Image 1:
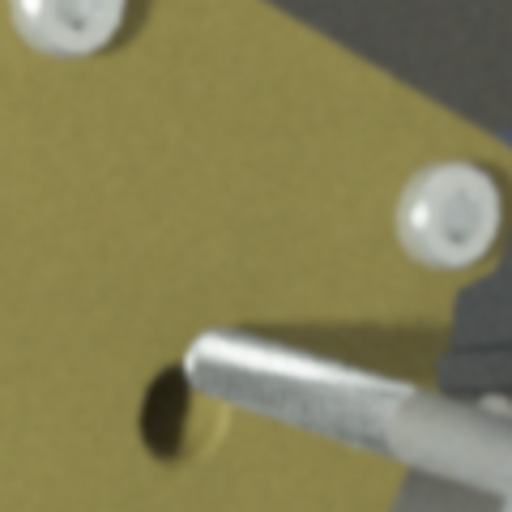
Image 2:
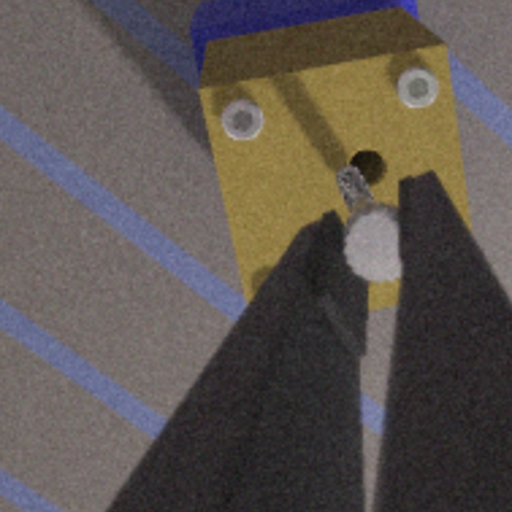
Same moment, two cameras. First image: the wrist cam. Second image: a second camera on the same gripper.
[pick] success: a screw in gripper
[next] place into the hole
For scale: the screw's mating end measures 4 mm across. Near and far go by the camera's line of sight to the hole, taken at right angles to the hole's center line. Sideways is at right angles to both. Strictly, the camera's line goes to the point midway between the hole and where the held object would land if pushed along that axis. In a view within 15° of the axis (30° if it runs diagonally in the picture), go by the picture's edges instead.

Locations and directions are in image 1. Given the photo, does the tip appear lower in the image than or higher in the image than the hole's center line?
Higher
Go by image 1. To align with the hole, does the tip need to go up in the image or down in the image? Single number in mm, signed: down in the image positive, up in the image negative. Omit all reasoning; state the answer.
3.3
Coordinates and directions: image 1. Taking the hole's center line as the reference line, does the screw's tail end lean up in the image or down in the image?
Down
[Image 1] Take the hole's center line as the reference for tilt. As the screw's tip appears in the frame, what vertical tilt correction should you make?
Tip tilted down
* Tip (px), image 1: (214, 361)
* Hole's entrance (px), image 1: (184, 413)
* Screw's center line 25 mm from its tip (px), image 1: (510, 457)
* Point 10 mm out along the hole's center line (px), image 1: (291, 444)
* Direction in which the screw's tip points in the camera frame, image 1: [-0.45, -0.25, 0.86]
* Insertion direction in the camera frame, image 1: [-0.45, -0.21, 0.87]
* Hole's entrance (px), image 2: (366, 167)
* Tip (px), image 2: (347, 177)
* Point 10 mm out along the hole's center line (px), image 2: (375, 186)
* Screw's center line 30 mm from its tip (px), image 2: (378, 237)
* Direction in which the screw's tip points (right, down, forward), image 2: [-0.15, -0.29, 0.94]
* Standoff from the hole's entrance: 1.4 mm
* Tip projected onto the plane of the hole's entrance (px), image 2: (346, 174)
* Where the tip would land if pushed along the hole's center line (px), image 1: (199, 357)
